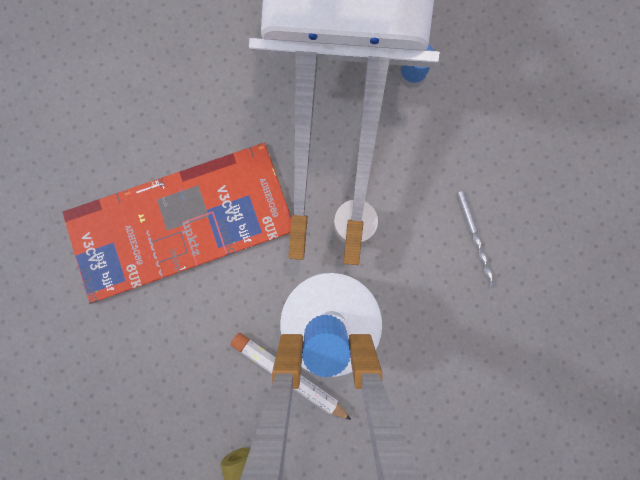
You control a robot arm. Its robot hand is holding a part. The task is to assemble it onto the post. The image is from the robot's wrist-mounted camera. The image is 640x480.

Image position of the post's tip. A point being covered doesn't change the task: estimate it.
(333, 331)
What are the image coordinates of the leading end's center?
(325, 334)
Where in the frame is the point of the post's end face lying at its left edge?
(316, 331)
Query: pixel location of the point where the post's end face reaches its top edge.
(333, 315)
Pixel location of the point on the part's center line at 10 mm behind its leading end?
(326, 346)
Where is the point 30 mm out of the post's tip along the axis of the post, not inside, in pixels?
(336, 345)
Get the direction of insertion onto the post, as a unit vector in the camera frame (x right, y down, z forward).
[-0.01, 0.09, 1.00]
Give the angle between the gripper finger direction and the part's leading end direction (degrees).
0°
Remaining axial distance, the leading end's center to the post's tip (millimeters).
Unclear when looking along the axis: about 0 to 12 mm. A look from the side would settle it.
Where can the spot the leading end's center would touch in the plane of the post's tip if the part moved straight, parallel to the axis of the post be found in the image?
(325, 331)
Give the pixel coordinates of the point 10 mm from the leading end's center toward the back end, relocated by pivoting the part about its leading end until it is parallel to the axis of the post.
(326, 339)
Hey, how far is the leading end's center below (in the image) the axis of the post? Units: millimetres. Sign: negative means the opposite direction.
0.0
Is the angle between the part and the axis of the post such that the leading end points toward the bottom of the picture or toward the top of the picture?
up
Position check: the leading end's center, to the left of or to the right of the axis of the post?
left
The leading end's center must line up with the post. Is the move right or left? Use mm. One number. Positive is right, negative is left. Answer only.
3.7
